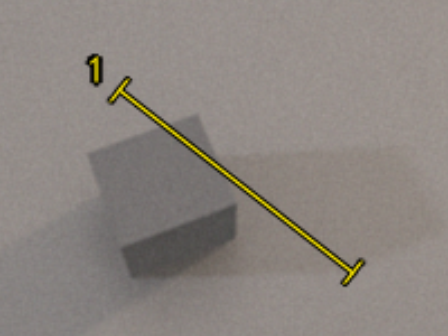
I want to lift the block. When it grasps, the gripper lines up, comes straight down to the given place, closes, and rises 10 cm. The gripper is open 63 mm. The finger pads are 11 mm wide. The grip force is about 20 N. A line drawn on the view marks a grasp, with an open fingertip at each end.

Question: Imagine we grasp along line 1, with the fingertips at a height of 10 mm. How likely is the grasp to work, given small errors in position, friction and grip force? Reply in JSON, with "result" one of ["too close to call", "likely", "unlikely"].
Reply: {"result": "unlikely"}
